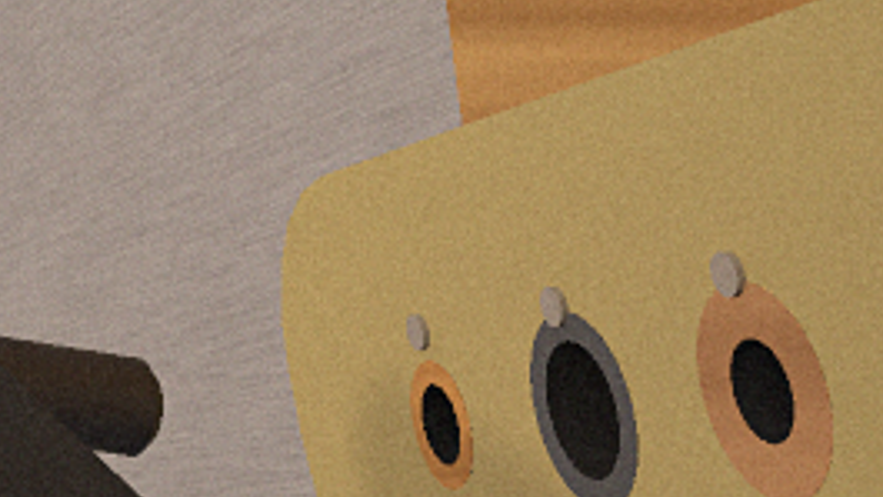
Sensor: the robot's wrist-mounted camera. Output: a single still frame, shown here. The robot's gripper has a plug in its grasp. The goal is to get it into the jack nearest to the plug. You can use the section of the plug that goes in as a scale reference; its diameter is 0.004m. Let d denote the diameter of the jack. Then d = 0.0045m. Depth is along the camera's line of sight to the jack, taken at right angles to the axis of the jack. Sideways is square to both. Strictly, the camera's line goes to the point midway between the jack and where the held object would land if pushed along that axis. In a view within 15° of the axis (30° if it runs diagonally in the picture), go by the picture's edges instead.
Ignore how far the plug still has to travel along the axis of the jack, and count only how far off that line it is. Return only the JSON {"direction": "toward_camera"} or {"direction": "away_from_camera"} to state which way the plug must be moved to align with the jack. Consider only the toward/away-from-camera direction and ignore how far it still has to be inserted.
{"direction": "away_from_camera"}
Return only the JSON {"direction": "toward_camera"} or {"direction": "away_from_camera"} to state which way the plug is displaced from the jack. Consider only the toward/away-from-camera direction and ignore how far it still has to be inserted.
{"direction": "toward_camera"}
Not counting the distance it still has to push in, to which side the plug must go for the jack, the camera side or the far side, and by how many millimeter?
To the far side, 1.8 mm.
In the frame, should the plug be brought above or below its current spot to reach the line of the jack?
Below
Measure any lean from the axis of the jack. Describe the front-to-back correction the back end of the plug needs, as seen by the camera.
Leaning away from the camera
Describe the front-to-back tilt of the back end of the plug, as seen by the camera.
Leaning toward the camera
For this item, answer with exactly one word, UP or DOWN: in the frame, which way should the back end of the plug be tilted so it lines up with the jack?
DOWN
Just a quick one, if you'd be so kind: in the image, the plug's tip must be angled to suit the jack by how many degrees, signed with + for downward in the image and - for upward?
-13.2°
